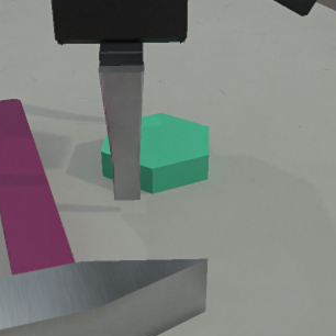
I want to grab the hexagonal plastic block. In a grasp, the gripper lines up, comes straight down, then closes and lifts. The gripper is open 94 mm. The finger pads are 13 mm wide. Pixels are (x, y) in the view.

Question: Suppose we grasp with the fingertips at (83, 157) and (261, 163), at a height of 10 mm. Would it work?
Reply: Yes
